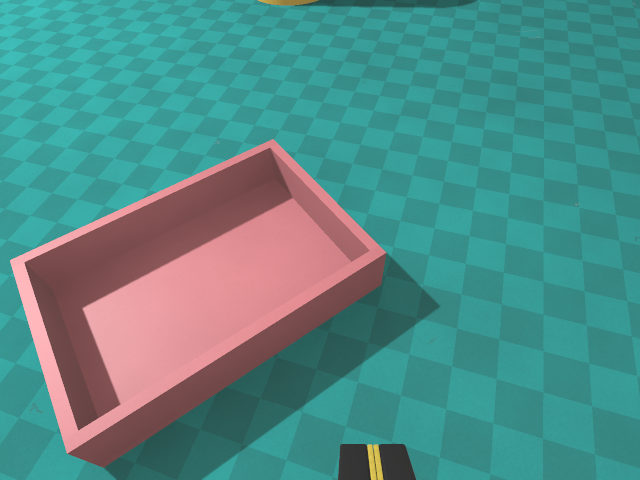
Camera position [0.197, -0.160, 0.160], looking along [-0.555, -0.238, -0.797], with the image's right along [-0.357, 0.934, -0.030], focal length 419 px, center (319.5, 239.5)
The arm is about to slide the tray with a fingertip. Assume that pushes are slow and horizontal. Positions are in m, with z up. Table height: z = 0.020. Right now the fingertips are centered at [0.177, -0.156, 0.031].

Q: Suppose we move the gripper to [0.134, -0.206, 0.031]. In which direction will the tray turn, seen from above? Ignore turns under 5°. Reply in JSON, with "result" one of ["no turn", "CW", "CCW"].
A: {"result": "CCW"}
